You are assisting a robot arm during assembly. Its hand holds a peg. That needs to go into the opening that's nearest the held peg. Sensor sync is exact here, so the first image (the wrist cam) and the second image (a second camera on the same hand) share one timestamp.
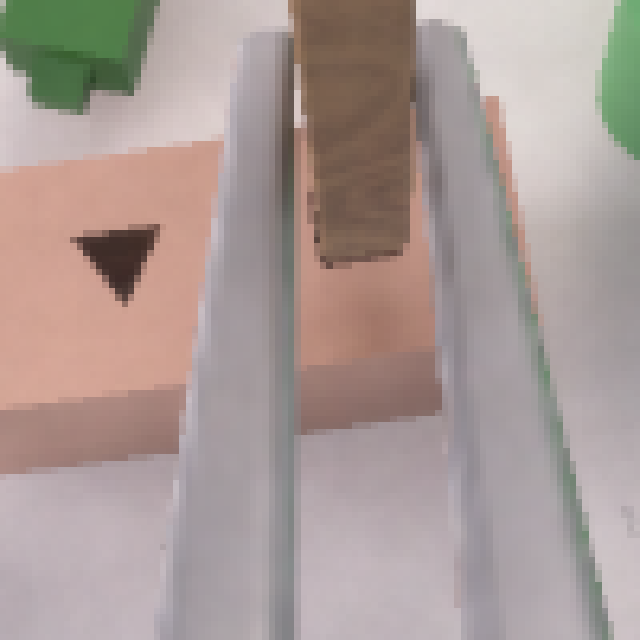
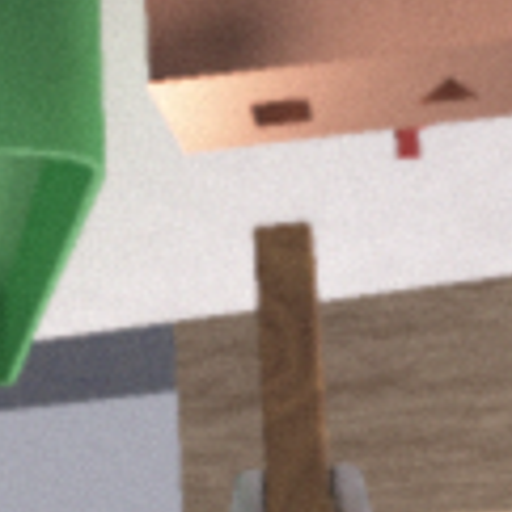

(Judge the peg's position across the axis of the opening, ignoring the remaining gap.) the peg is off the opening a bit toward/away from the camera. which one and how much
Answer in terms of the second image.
toward, 5.9 mm

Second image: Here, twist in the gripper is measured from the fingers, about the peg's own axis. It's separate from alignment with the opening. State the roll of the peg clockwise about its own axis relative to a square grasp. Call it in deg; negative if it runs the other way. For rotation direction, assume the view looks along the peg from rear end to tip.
-6

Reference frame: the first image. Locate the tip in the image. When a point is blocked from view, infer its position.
(360, 213)

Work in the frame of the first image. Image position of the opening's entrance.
(355, 221)

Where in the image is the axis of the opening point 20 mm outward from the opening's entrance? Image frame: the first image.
(352, 170)

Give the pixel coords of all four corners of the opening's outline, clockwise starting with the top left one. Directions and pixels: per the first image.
(306, 187), (391, 174), (405, 256), (319, 269)

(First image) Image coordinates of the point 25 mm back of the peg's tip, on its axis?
(356, 138)

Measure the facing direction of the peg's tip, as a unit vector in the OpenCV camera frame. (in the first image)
[0.08, 0.39, 0.92]

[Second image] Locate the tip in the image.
(284, 230)

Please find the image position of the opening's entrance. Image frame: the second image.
(281, 112)

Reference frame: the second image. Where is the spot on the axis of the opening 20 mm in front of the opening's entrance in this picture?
(287, 224)

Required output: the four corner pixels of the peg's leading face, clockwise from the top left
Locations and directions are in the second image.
(255, 225), (306, 220), (311, 235), (262, 240)

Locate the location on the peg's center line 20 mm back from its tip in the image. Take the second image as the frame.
(290, 349)

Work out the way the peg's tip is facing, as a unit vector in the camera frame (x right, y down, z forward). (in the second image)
[-0.05, -0.99, 0.12]

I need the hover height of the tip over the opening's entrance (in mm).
23.0

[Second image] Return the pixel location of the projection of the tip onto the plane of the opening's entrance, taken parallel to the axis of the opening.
(276, 98)

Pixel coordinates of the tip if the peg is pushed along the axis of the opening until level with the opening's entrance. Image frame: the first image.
(363, 268)
